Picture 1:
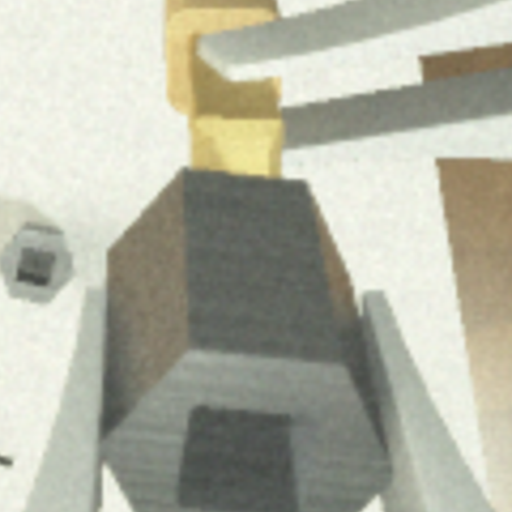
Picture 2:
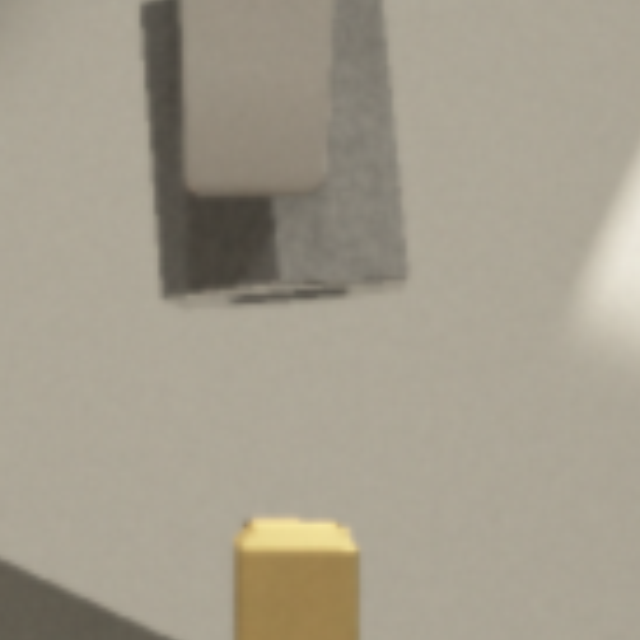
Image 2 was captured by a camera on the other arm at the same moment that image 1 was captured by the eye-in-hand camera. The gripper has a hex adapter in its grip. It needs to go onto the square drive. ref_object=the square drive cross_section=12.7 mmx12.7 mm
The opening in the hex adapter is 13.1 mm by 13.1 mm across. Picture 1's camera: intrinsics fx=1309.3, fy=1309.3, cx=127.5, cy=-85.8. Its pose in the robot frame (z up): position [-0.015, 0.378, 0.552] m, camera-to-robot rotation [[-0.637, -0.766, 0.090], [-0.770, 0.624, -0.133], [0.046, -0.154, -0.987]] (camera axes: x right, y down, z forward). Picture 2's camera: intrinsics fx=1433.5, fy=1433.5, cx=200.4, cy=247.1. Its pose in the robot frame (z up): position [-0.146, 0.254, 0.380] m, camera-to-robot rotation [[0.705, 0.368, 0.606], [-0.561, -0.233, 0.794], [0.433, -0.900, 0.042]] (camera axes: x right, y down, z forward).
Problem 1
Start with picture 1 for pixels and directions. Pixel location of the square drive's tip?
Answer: (238, 165)
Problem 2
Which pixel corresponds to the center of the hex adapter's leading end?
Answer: (229, 263)
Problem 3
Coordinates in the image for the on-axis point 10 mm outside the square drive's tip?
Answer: (242, 200)
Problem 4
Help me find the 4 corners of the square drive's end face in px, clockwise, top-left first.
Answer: (202, 131), (276, 132), (274, 199), (200, 198)
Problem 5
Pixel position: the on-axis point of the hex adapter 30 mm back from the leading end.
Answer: (245, 442)
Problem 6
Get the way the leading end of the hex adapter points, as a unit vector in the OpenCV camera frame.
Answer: [0.02, -0.36, 0.93]
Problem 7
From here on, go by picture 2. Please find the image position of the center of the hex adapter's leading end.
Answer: (288, 296)
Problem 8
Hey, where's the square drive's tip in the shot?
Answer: (294, 524)
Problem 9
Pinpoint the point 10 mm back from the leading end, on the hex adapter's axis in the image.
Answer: (280, 207)
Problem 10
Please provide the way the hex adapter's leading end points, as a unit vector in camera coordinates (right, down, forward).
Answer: [0.08, 0.99, -0.11]
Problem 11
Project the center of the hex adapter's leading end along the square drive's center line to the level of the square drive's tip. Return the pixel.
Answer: (286, 523)
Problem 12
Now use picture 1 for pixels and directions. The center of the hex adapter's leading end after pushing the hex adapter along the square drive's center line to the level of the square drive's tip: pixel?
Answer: (219, 170)
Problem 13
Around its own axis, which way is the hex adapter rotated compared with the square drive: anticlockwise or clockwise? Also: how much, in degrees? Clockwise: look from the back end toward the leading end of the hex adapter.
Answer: Clockwise, 7 deg
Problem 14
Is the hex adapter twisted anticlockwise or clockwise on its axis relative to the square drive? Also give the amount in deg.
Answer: Clockwise, 7 deg
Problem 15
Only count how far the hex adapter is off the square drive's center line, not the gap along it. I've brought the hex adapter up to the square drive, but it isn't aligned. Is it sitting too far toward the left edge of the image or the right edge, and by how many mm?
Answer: The left edge, 2.7 mm
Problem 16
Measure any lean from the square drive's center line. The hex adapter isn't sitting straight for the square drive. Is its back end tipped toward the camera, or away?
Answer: Away
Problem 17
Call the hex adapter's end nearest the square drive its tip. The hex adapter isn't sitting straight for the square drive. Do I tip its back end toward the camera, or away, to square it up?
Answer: Toward
